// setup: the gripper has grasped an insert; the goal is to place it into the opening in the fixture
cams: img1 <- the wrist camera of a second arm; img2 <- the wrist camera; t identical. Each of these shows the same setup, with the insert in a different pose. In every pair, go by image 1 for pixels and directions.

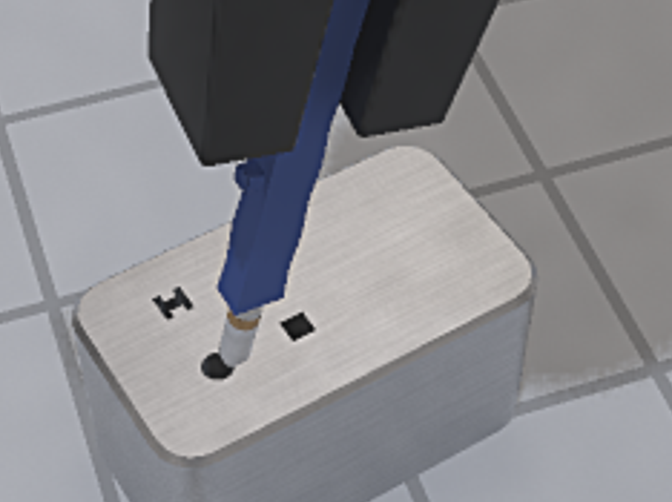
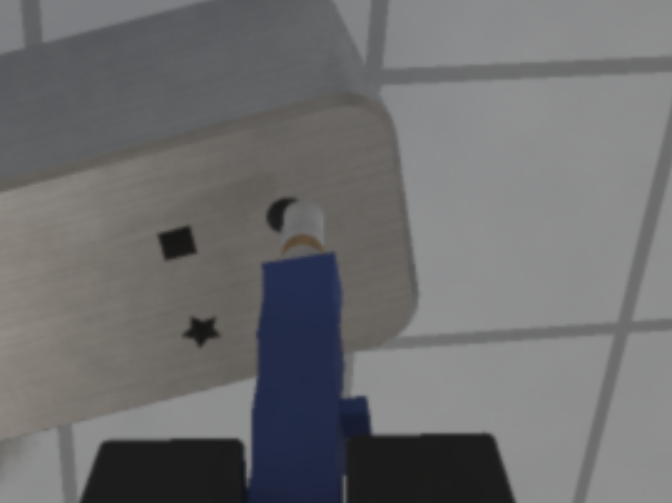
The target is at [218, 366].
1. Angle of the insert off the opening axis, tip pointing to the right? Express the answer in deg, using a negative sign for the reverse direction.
-11
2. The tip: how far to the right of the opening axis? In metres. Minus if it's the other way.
+0.0017
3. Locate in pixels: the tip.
[232, 359]
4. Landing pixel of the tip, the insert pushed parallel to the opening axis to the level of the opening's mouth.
[235, 406]

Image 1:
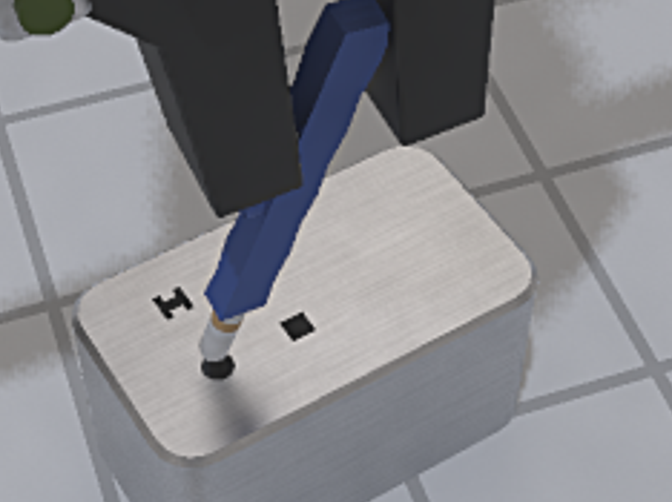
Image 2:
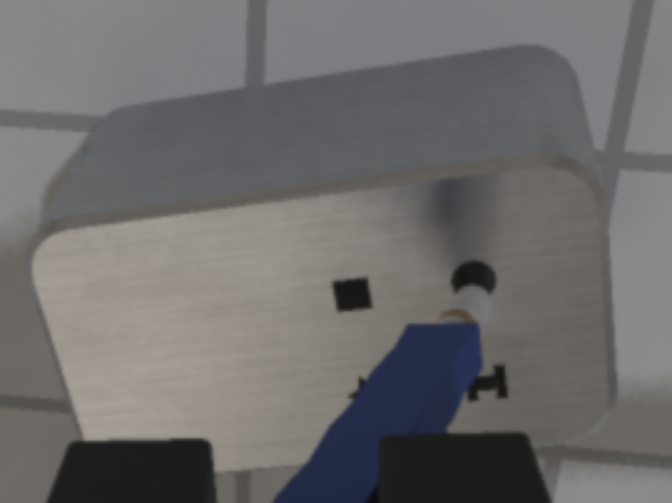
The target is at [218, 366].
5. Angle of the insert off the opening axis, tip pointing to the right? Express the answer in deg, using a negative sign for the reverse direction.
-16
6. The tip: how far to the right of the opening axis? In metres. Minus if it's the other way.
-0.0008
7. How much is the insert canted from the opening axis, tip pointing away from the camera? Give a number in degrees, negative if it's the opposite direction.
+5
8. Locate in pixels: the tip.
[210, 355]
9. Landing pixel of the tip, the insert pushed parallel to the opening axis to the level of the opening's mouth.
[210, 357]

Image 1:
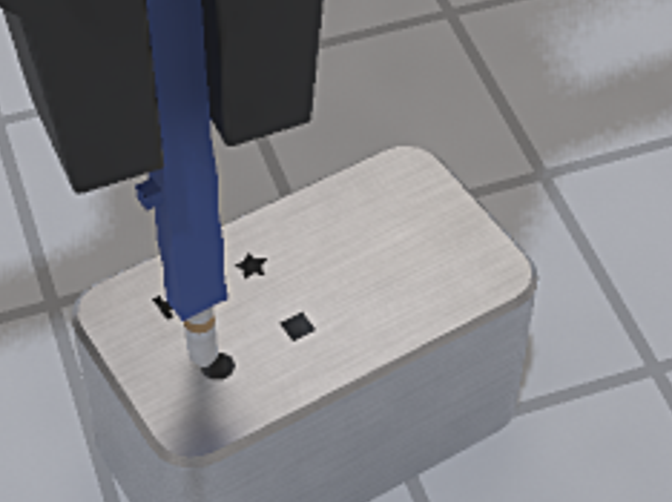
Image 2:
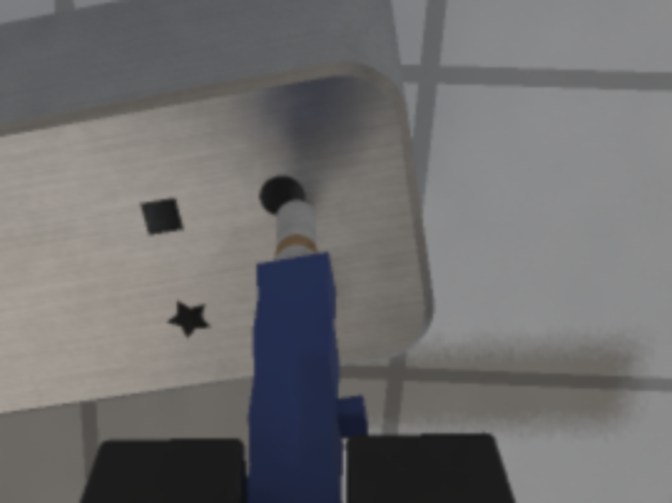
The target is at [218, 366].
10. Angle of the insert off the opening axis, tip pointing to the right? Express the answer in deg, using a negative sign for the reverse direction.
0
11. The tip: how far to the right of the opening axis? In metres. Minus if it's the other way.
-0.0016
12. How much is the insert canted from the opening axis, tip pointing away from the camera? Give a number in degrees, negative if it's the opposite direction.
0
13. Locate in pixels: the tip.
[204, 360]
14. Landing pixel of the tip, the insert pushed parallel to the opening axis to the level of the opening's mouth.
[204, 361]

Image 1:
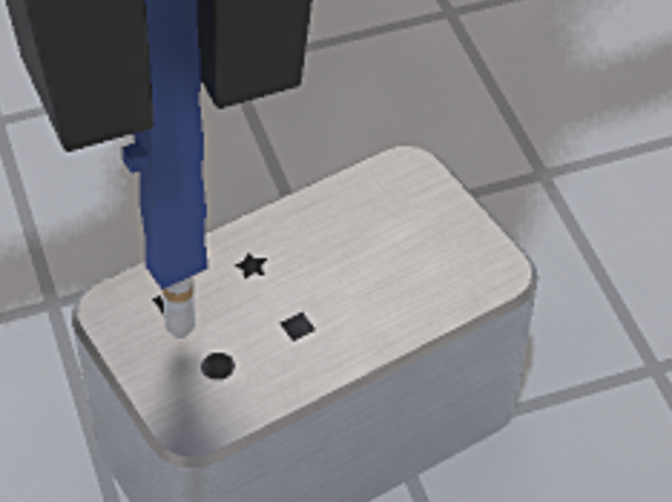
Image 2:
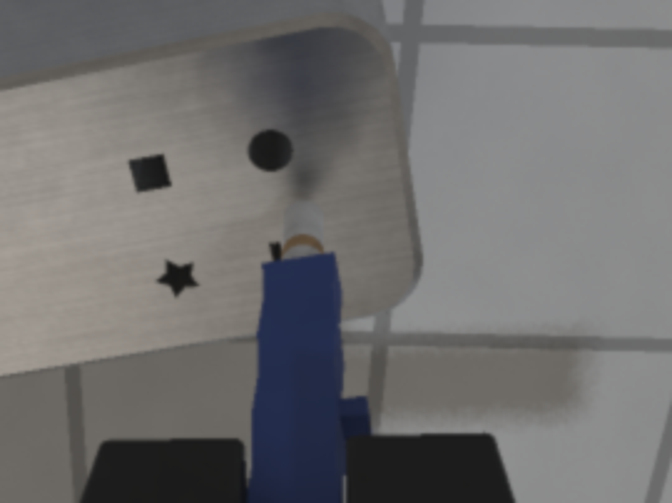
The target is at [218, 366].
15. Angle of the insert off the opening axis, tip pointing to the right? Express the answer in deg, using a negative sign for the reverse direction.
-2
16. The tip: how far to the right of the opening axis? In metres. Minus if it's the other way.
-0.0041
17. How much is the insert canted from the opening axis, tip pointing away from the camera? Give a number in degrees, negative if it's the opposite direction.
0
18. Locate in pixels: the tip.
[180, 332]
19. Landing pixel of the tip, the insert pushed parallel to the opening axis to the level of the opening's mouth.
[182, 344]

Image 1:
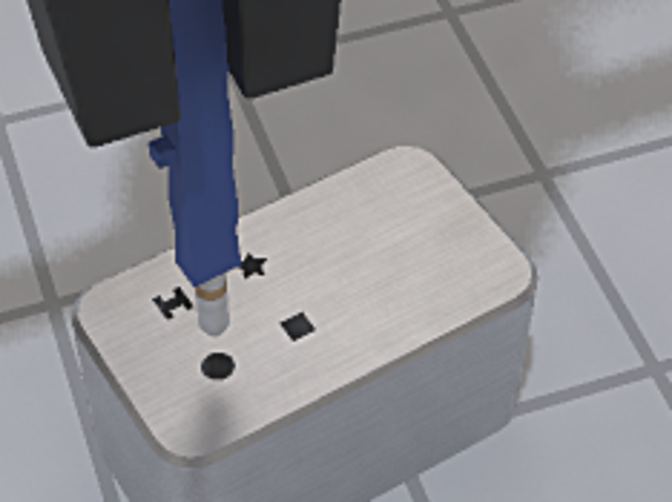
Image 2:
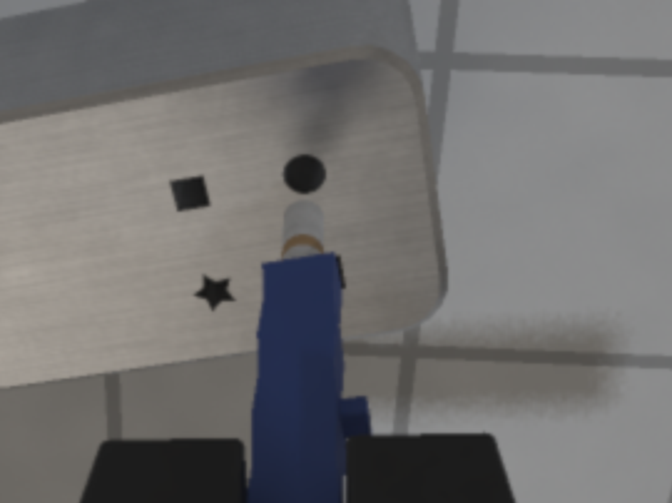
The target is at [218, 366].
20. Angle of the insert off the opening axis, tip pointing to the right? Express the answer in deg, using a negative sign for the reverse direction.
0
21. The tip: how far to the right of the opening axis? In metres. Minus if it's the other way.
0.0000
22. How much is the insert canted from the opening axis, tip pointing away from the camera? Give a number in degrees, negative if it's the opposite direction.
0
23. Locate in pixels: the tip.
[214, 330]
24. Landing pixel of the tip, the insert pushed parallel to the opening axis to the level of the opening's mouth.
[218, 366]
